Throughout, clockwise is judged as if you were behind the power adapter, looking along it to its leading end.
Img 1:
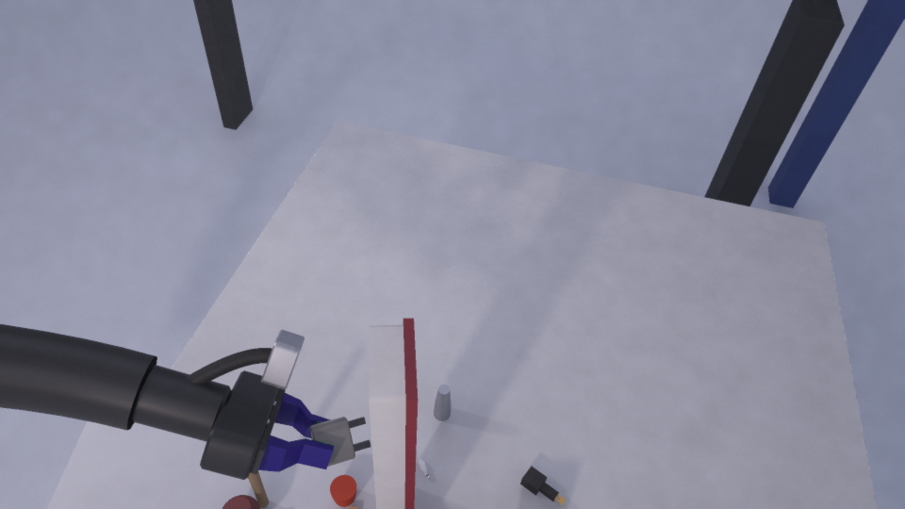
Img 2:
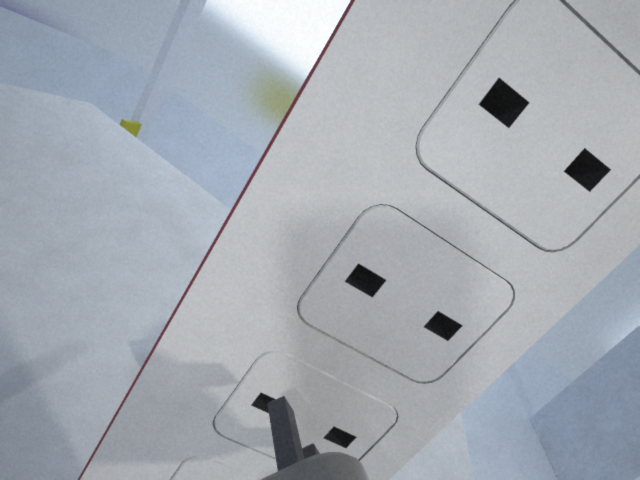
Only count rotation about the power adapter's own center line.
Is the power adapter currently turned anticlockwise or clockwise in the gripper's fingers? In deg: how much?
18° anticlockwise

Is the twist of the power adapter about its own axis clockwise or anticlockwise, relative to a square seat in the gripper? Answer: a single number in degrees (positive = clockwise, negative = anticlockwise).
-18
